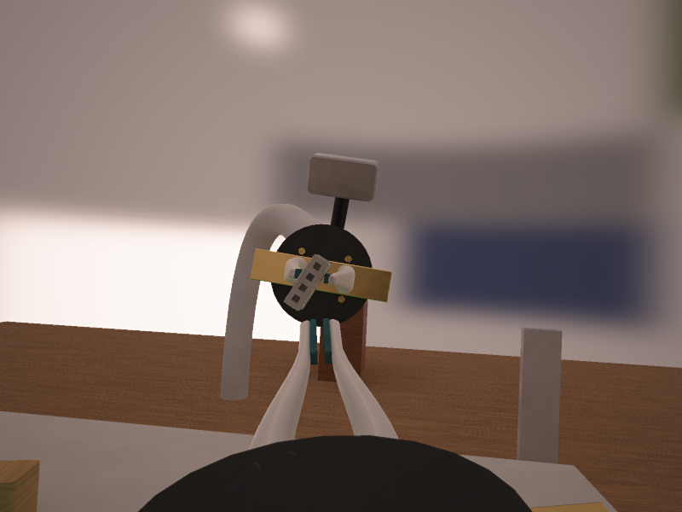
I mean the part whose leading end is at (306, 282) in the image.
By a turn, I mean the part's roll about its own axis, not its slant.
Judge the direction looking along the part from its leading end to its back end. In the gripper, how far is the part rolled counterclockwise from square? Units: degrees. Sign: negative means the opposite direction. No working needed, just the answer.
-23.3

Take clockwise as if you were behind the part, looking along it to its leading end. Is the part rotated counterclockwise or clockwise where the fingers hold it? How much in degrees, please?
23.3° counterclockwise
